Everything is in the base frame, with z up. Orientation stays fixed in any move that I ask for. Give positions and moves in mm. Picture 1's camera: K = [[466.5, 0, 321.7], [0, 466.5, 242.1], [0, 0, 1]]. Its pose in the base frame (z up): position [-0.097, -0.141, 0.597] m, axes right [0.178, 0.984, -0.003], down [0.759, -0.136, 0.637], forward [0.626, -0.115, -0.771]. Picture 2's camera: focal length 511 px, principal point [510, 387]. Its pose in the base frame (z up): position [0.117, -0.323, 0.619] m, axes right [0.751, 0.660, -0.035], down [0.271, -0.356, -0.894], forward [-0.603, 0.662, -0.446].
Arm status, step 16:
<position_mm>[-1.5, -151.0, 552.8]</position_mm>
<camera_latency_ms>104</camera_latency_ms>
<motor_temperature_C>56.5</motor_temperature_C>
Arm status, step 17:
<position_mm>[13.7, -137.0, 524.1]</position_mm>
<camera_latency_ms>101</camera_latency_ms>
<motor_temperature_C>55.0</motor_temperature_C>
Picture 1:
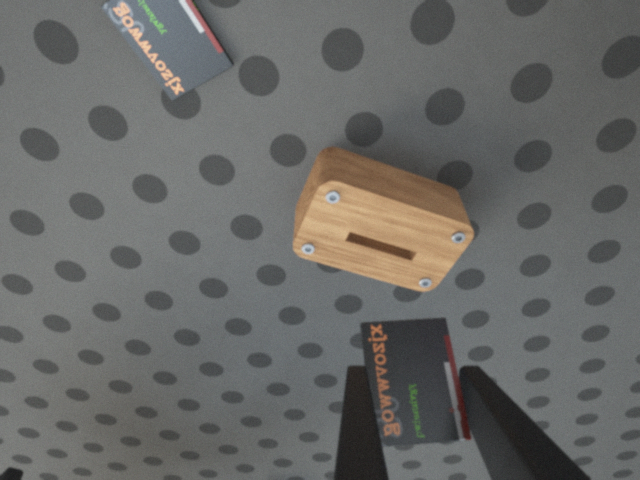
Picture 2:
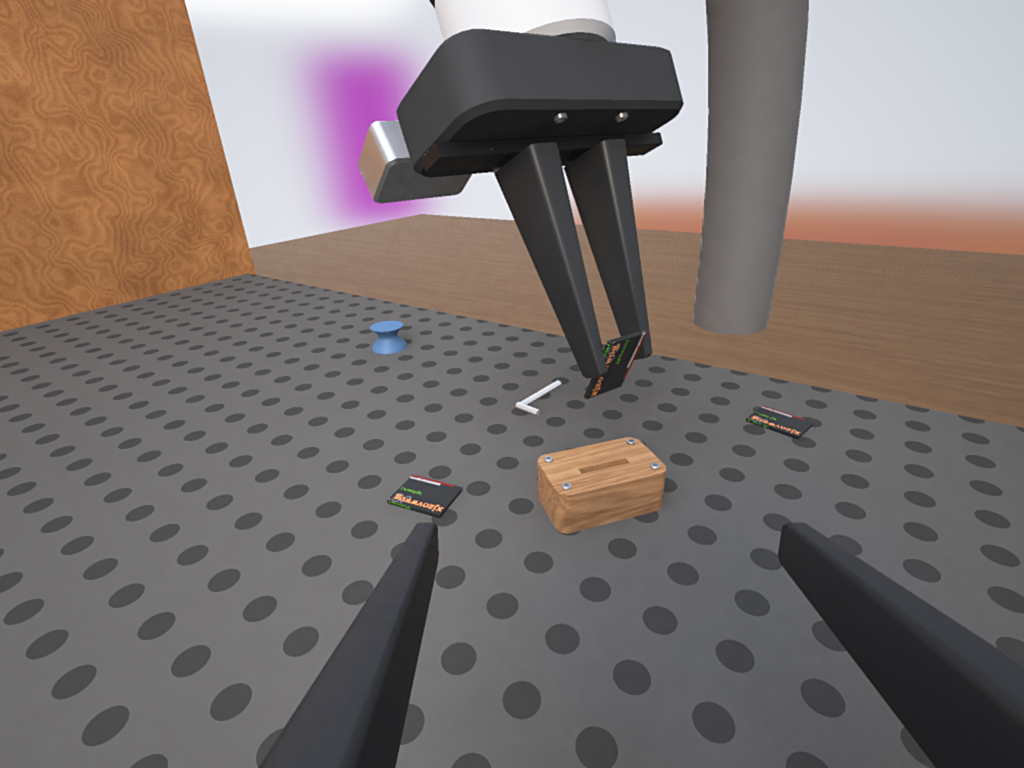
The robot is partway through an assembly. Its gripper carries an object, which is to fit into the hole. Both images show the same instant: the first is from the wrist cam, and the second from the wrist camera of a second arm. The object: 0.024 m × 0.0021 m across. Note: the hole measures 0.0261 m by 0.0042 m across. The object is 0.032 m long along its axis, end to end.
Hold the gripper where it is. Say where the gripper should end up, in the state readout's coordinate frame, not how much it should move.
[13.7, -137.0, 524.1]
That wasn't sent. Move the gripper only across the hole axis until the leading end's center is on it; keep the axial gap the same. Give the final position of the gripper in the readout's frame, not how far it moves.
[18.2, -139.7, 524.1]
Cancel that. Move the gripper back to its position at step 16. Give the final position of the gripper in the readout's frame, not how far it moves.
[-1.5, -151.0, 552.8]
